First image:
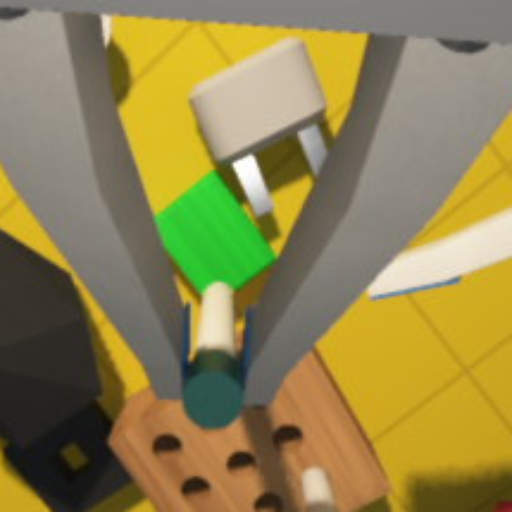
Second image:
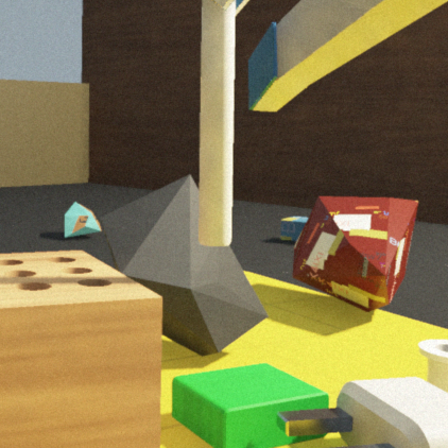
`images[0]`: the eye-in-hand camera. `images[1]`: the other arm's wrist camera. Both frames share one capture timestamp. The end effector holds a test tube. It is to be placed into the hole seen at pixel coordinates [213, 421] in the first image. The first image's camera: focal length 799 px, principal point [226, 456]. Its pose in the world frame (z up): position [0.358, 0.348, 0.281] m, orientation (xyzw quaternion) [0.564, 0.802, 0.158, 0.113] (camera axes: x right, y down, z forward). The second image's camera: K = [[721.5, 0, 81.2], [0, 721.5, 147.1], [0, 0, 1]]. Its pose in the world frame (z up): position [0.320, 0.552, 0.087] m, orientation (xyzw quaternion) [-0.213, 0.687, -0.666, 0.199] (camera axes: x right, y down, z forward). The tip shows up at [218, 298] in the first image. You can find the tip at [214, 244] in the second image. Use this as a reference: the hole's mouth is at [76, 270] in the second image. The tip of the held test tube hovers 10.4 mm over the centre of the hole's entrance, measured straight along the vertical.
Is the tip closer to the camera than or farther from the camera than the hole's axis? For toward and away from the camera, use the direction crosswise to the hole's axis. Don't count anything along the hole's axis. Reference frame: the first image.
closer

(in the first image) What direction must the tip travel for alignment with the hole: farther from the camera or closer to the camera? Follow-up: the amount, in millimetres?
41.1 mm farther

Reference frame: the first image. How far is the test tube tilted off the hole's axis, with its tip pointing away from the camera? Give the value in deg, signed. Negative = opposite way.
0
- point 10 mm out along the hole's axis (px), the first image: [212, 432]
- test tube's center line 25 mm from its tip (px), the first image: [217, 317]
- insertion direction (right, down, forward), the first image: [0.00, -0.38, 0.92]
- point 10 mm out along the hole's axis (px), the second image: [76, 237]
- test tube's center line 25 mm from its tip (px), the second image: [216, 156]
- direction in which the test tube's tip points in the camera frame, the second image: [-0.01, 1.00, 0.03]
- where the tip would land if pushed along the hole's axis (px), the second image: [214, 280]
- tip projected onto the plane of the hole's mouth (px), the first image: [219, 291]
